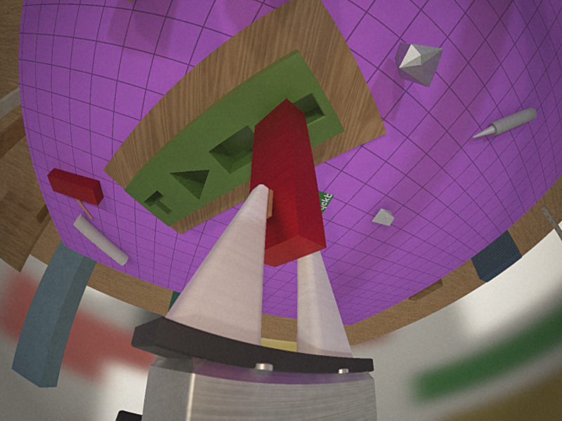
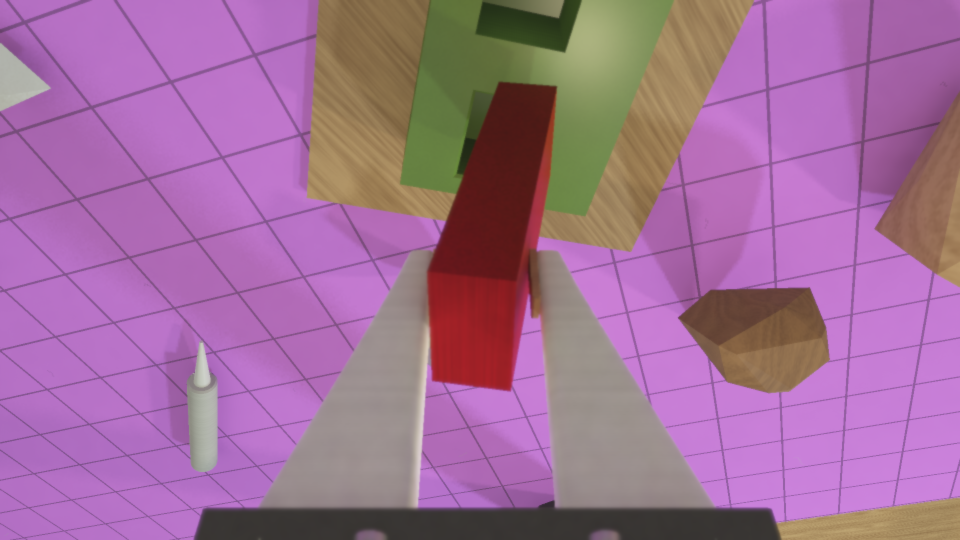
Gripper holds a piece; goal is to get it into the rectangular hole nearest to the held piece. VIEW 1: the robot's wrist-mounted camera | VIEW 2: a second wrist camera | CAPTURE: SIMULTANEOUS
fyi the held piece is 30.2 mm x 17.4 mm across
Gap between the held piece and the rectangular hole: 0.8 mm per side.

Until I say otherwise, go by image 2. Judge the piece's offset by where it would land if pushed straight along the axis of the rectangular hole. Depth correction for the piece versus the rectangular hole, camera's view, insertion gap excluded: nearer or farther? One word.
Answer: farther

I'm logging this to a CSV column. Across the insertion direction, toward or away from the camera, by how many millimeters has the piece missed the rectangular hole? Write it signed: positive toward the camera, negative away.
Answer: 8.5

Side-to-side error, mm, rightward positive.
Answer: 10.1 mm

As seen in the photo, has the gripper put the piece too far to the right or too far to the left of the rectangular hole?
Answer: It has put it too far to the right.

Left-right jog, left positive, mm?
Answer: 10.1 mm

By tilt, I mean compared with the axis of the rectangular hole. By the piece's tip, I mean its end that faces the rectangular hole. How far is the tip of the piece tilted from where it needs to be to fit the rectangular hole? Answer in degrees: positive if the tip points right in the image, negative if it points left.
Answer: +9.2°

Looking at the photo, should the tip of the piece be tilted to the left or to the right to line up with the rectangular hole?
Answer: To the left.

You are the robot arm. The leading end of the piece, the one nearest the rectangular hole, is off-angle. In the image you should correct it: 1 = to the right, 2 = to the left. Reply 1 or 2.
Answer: 2

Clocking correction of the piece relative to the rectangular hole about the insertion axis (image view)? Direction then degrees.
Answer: CW 12.2 deg

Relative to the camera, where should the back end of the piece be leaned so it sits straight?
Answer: Away from the camera
